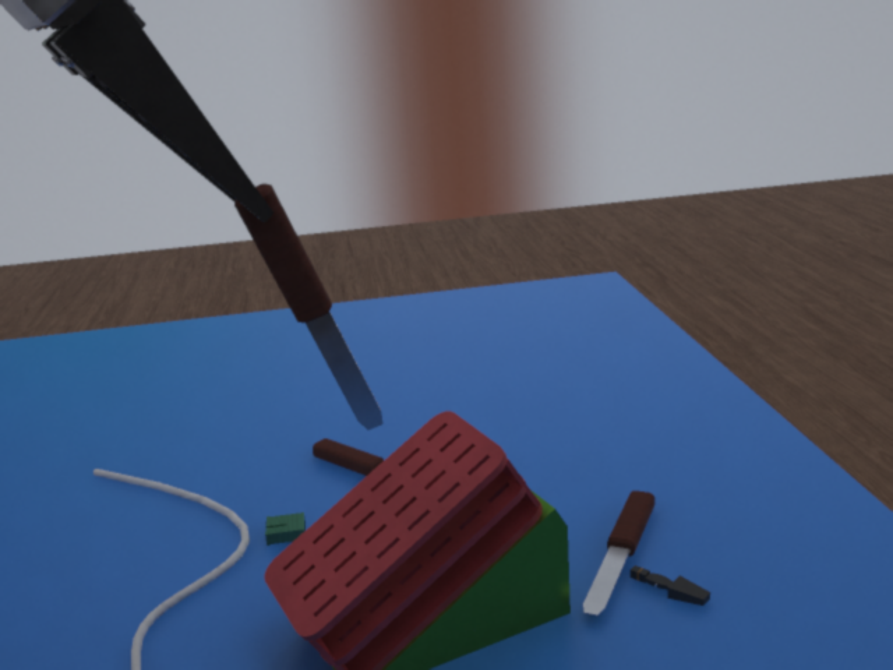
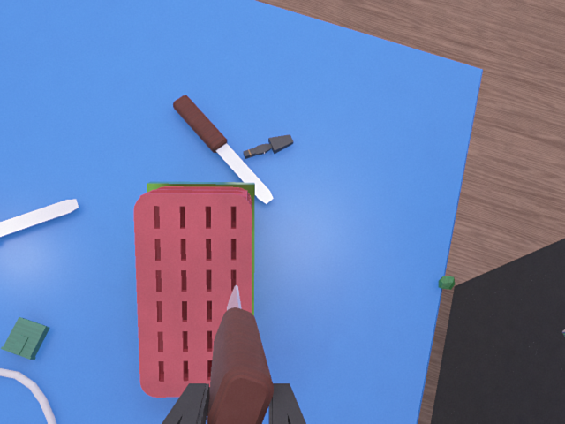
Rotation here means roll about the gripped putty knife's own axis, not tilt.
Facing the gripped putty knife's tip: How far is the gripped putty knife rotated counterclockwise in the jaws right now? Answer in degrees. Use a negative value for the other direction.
21
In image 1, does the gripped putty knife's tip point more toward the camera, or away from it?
away
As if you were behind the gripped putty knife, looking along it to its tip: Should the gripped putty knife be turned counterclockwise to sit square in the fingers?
yes
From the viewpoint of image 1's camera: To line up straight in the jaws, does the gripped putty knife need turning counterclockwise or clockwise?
counterclockwise
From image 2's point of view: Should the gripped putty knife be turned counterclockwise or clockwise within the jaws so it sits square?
counterclockwise
